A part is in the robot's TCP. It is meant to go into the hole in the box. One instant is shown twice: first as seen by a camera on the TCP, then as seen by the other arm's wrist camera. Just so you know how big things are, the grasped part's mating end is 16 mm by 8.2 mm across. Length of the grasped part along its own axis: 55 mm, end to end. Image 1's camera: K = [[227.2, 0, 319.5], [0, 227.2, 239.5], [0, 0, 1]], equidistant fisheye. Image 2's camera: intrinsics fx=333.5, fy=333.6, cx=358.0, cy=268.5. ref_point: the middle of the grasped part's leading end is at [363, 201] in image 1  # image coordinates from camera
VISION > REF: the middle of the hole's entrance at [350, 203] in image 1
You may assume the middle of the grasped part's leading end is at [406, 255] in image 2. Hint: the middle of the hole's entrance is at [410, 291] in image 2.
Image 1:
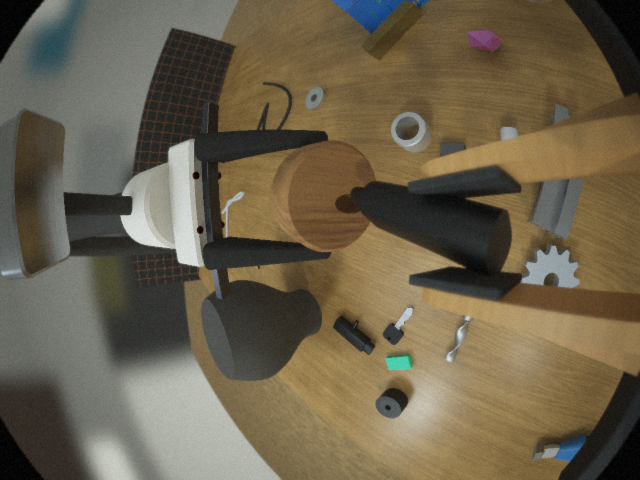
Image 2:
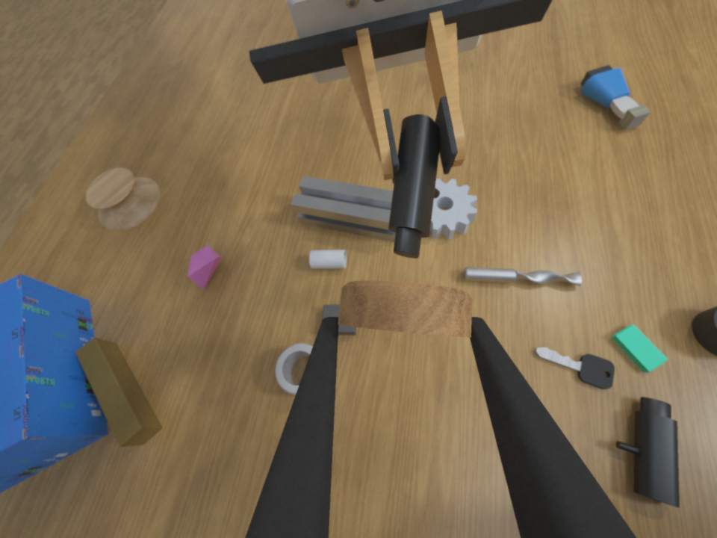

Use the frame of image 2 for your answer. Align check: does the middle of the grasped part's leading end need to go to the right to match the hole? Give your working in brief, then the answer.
Tip at [406, 255], hole at [410, 291]
Gap along the axis ≈ 14.0 mm
Pushed straight in, it lands at [403, 289]
Its miss has a component of 6.4 px to the left
Scale that way ≈ 2.48 px/mm
Offset = 6.4 / 2.48 = 2.6 mm
Final answer: Yes
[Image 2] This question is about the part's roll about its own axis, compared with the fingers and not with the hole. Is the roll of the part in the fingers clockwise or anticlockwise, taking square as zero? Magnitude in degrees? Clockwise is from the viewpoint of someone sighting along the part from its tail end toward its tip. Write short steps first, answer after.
Across its tip, its midline runs from [398, 254] to [414, 255]
Square in the fingers, that would run from [396, 254] to [415, 256]
So it's rolled about 31° clockwise
Final answer: 31° clockwise
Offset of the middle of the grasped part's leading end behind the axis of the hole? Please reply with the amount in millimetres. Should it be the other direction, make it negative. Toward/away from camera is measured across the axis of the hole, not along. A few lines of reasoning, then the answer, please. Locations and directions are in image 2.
Image 2: tip at [406, 255], hole at [410, 291]
Image 1: tip at [363, 201], hole at [350, 203]
Let g be the gap along the axis, d the offset away from image 2's camera, and s the offset to the right in image 2
s ≈ -2.6 mm
In image 2 it looks 14.4 mm out along the axis: 1.0 g - 0.09 d = 14.4
In image 1 it looks 4.8 mm out along the axis: 0.61 g + 0.79 d + 0.07 s = 4.8
Solving: g = 14.0 mm, d = -4.5 mm
Final answer: -4.5
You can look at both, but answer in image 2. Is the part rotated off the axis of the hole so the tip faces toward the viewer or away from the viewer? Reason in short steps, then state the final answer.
Tip at [406, 255]
50 mm back along its center line: [420, 137]
If it were straight, that would be at [414, 141]
The difference has a component of 3.5 px toward the viewer
At about 1.26 px/mm, that's 3.5 / 1.26 = 2.8 mm
Its tail end leans asin(2.8 / 50) = 3° that way, so its tip points away from the viewer
Final answer: Away
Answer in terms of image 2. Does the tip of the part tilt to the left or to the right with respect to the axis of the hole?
Left
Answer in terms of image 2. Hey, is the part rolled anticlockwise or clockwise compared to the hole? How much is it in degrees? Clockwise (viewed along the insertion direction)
32° clockwise
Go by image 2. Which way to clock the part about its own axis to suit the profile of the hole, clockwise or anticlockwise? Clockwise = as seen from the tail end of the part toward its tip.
Anticlockwise
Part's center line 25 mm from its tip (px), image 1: [411, 215]
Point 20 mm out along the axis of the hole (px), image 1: [381, 211]
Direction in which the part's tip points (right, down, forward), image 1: [-0.43, -0.31, 0.85]
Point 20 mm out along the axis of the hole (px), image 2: [413, 243]
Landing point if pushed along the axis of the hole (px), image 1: [343, 197]
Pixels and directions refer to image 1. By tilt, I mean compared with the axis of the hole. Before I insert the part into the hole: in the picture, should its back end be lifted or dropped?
Lifted
